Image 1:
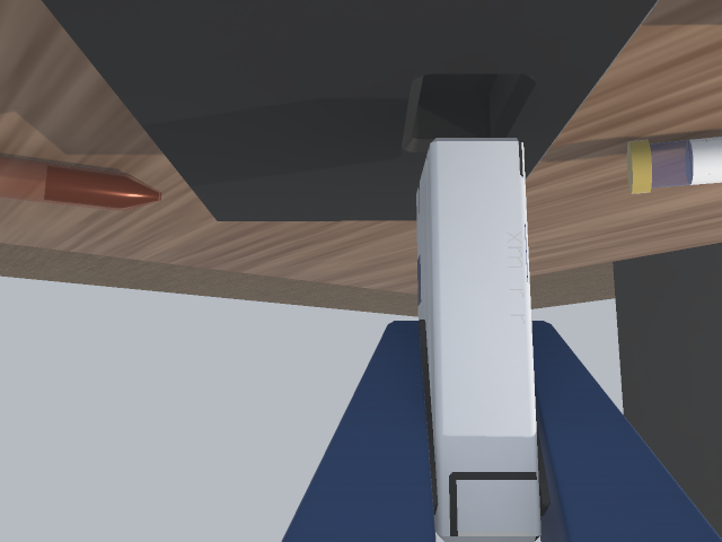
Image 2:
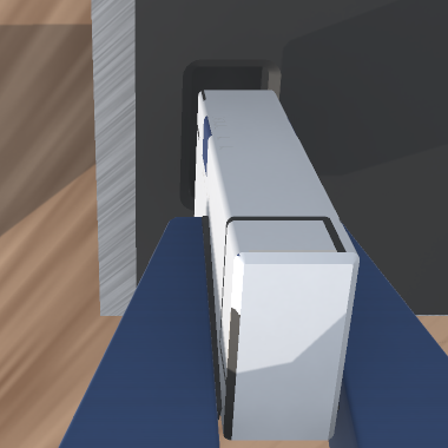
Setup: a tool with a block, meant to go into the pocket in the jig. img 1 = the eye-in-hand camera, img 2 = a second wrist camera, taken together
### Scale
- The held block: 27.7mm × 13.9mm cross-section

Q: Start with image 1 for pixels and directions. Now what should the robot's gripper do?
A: It's lined up and straight, so slide it straight in.
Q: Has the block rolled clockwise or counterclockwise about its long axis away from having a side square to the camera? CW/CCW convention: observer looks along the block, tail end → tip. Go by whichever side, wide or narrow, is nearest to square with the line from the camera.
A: Clockwise
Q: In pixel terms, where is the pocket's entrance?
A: [461, 118]
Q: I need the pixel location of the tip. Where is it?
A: [463, 166]
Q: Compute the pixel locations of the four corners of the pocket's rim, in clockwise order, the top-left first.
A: [425, 80], [524, 79], [489, 148], [411, 148]
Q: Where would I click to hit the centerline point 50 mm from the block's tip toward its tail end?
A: [472, 476]
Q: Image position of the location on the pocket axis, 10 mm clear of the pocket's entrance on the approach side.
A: [463, 174]
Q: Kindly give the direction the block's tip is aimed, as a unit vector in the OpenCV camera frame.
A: [0.00, -0.98, 0.18]
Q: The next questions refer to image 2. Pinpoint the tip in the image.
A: [232, 158]
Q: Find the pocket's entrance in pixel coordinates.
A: [228, 138]
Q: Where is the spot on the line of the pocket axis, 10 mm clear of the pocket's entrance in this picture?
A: [234, 159]
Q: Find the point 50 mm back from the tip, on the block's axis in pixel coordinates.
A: [278, 320]
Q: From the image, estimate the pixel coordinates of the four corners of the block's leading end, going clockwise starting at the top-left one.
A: [203, 93], [269, 93], [259, 217], [198, 217]
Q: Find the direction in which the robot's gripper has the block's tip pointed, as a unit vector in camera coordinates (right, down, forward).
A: [0.00, -0.42, 0.91]
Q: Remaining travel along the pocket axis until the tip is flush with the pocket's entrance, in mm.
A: 8.6 mm
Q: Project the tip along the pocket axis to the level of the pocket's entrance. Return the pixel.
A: [227, 140]
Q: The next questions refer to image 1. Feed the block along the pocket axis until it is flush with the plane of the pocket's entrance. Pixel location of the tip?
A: [462, 117]
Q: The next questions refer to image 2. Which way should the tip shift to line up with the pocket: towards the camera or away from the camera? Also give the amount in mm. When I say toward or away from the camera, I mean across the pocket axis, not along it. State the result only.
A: Towards, 0.3 mm
